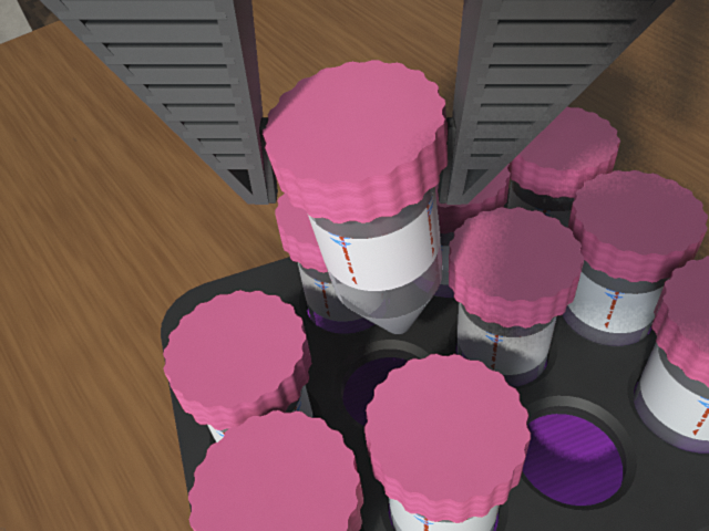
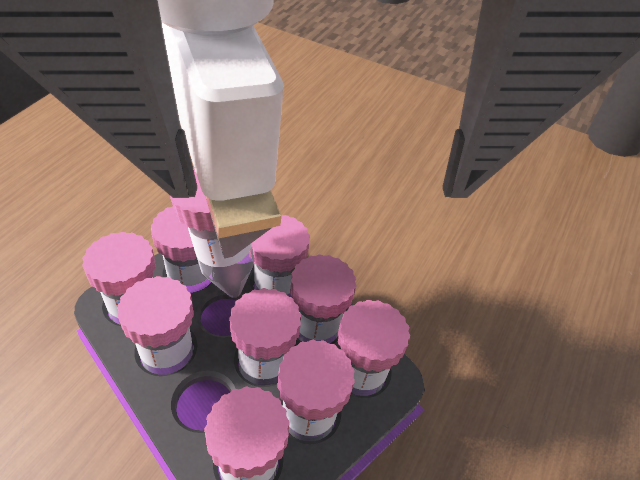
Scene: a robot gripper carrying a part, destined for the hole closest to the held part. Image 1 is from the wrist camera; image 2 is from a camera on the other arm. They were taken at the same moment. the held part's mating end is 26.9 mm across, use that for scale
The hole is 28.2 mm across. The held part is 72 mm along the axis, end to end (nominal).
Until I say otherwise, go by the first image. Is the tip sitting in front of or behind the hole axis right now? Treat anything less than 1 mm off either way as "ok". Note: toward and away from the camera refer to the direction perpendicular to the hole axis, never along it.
Behind

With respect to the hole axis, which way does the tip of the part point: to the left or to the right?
Right

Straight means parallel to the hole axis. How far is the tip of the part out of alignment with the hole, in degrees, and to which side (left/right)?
5.0 degrees, right

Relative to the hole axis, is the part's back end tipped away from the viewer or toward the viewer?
Toward

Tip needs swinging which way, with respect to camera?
Toward the camera.

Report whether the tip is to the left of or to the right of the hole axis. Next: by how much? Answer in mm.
4.0 mm right

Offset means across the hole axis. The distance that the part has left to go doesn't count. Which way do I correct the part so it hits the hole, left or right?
left

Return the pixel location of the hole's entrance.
[388, 384]

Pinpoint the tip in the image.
[398, 323]

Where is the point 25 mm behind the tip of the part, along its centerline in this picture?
[386, 269]

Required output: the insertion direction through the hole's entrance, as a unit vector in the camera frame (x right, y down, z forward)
[0.08, 0.69, 0.72]

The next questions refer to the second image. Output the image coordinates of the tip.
[234, 292]

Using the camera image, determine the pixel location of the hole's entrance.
[225, 312]

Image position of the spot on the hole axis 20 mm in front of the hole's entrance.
[223, 291]

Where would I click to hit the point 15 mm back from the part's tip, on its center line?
[230, 274]

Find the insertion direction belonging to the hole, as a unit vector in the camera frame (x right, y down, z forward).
[-0.10, 0.67, 0.73]

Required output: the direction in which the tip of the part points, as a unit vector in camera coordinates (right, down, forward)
[0.03, 0.71, 0.71]

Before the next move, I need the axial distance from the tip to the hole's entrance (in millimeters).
22.1

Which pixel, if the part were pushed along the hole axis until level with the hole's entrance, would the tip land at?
[235, 315]

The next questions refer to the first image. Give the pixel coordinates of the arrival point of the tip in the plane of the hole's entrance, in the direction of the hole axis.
[401, 368]

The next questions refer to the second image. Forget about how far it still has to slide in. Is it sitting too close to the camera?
Yes

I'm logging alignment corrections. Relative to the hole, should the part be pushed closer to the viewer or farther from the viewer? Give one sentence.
It should be pushed farther from the viewer.
